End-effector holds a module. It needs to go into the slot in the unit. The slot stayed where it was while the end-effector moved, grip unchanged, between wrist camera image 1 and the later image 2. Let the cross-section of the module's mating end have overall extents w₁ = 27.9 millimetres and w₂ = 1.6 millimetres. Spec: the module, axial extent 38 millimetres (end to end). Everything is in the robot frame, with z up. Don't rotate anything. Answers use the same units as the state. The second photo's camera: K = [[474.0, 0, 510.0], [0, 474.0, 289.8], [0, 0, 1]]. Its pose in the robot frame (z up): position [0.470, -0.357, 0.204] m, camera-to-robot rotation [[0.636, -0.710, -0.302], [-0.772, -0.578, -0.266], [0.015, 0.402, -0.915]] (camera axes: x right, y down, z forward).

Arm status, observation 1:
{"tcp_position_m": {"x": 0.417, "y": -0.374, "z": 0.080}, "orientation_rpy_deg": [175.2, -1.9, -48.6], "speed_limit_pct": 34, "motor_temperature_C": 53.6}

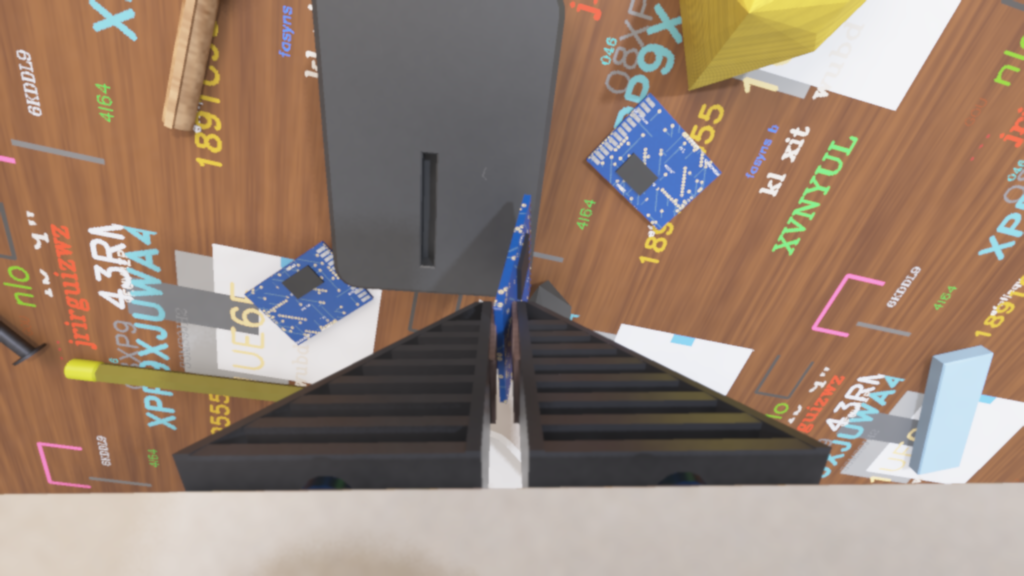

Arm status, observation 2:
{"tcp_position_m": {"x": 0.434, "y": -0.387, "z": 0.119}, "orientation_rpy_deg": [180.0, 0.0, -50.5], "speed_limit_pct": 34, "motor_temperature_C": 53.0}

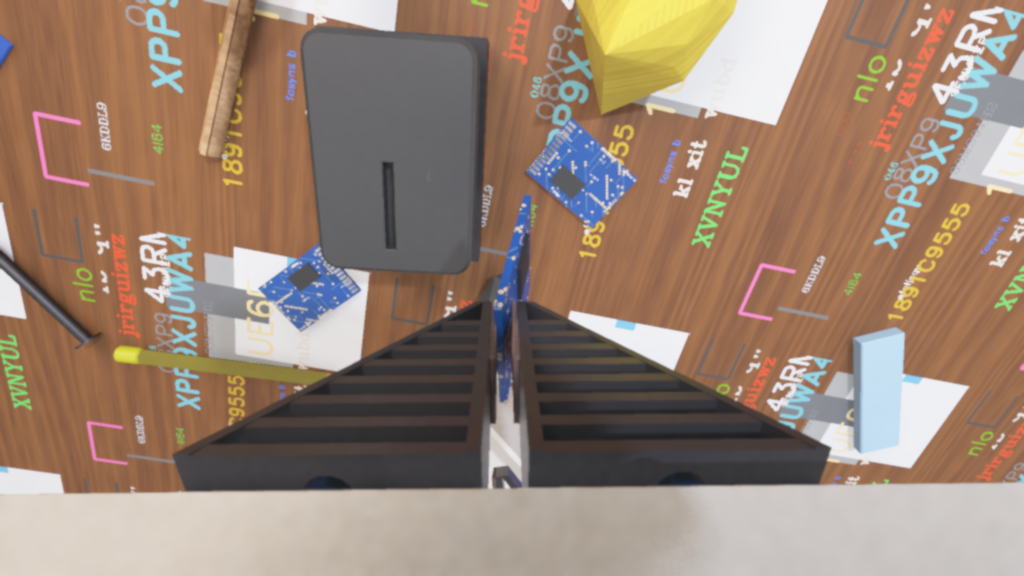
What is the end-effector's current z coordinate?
0.119
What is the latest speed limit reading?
34%
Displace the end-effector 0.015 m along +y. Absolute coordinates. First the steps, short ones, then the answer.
Now at {"x": 0.434, "y": -0.387, "z": 0.119}
Move by {"x": 0.000, "y": 0.015, "z": 0.000}
x: 0.434 + 0.000 = 0.434
y: -0.387 + 0.015 = -0.372
z: 0.119 + 0.000 = 0.119
=> {"x": 0.434, "y": -0.372, "z": 0.119}
